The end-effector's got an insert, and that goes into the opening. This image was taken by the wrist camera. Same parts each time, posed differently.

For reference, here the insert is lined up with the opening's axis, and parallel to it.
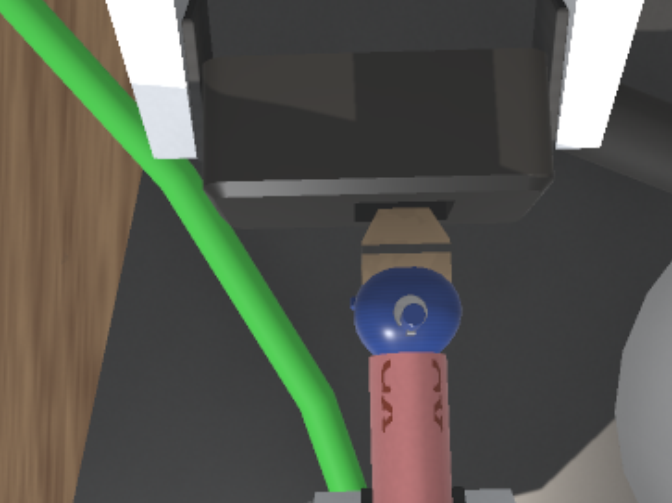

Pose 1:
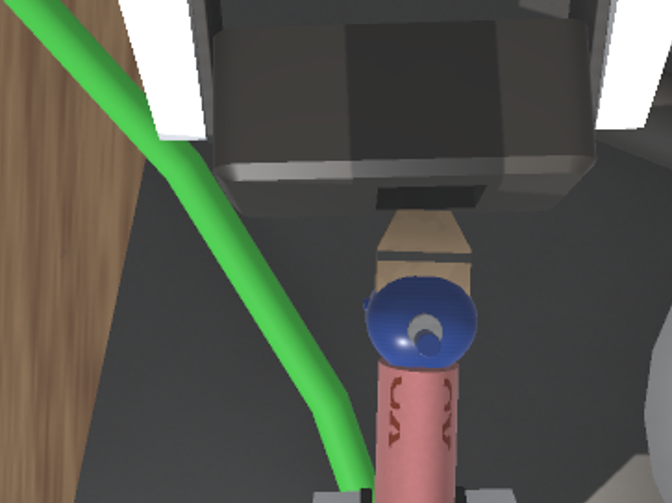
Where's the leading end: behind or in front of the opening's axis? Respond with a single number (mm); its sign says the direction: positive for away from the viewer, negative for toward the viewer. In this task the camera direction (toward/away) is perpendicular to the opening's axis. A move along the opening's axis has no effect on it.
+3.2

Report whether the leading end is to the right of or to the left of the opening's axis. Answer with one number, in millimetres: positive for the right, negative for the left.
-0.8

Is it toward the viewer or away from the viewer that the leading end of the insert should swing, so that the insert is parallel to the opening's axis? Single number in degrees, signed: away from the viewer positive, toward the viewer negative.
+9.3
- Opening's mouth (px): [428, 198]
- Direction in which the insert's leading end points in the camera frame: [0.03, -1.00, 0.02]

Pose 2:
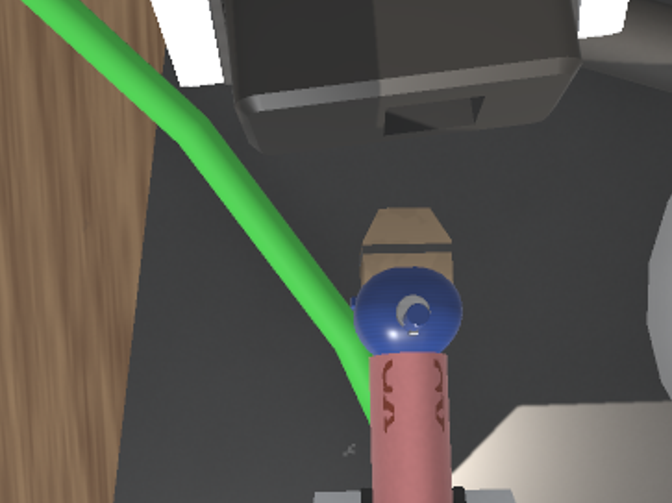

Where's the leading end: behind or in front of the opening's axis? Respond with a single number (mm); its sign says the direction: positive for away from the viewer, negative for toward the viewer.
+1.0

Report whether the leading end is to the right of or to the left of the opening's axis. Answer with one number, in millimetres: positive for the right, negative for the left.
-5.1
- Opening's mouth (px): [432, 116]
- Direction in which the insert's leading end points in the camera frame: [-0.02, -0.98, 0.19]

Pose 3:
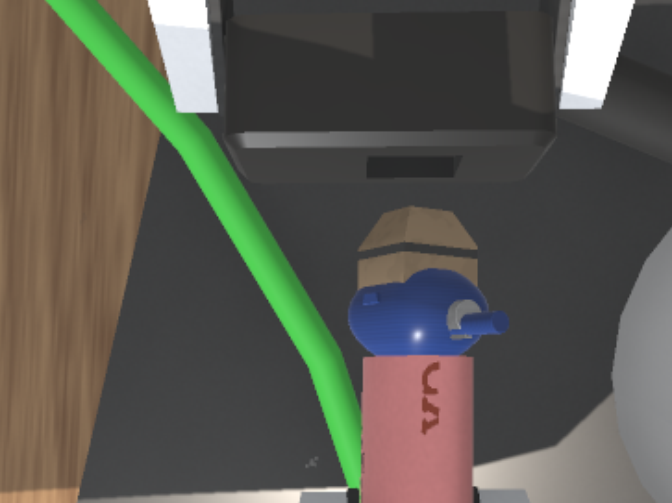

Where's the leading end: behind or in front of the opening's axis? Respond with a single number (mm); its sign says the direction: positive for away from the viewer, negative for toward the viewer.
-5.9

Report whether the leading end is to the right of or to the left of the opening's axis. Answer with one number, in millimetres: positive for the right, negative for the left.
+0.5

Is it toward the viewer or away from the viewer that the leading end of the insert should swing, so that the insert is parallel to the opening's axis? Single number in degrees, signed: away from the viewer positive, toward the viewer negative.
+0.7
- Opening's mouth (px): [412, 167]
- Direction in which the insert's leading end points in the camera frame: [0.03, -0.99, 0.17]
